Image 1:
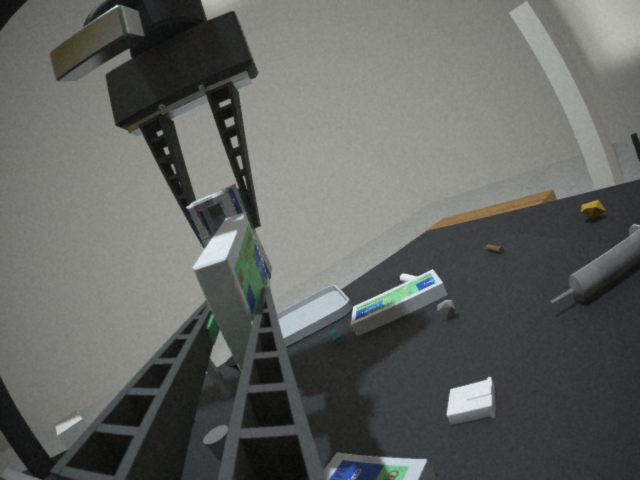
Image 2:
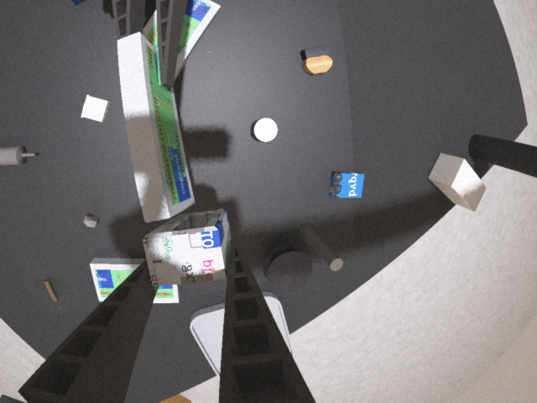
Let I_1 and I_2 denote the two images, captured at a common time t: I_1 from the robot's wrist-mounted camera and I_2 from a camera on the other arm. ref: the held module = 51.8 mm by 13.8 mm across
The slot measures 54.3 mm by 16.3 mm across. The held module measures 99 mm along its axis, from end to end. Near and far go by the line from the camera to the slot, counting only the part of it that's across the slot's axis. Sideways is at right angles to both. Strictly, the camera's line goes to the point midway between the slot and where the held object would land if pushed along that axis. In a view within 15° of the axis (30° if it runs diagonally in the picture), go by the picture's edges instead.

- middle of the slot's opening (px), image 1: [225, 243]
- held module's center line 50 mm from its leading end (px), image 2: [156, 127]
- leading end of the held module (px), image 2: [173, 212]
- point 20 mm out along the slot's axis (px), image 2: [189, 181]
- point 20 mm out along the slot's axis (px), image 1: [219, 253]

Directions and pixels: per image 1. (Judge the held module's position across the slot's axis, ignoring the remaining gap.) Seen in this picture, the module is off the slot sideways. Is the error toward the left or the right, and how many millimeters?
Toward the right, 16.5 mm
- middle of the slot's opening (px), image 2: [195, 218]
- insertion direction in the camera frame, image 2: [0.12, 0.99, 0.10]

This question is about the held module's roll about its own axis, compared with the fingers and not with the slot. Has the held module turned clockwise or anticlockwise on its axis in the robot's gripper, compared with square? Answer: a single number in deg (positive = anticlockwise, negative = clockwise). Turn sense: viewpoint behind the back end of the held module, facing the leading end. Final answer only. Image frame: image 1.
10
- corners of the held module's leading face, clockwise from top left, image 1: [227, 219], [244, 213], [269, 281], [252, 287]
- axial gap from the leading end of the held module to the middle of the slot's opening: 4.1 mm

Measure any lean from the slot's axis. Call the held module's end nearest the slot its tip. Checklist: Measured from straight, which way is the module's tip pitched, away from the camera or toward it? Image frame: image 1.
The tip is pitched 4° away from the camera.

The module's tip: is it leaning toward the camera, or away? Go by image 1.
away

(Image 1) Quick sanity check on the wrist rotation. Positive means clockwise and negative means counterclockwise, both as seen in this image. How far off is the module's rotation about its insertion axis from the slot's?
5°

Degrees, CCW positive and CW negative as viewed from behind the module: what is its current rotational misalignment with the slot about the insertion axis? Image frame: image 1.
-5°

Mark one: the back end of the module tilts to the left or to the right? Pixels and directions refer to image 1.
right

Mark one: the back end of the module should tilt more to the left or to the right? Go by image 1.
left
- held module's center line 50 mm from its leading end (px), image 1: [242, 278]
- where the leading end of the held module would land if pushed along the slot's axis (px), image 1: [249, 249]
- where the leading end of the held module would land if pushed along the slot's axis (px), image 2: [174, 219]
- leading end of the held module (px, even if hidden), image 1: [248, 251]
